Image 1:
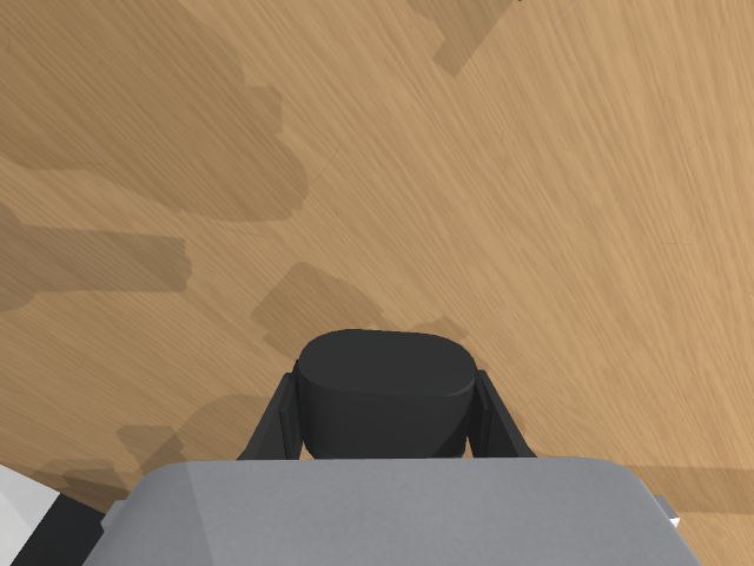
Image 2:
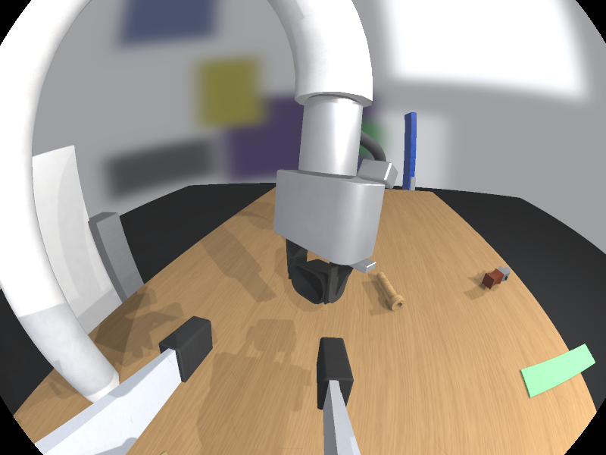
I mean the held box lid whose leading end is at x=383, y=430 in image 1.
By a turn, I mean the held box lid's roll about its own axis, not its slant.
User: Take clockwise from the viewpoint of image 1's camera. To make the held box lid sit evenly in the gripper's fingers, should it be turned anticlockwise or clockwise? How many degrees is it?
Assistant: 5° anticlockwise

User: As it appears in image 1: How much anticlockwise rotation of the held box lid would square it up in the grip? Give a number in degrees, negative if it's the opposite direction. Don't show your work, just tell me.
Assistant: 5

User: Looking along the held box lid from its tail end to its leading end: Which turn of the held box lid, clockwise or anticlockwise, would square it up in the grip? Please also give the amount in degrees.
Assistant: 5° anticlockwise
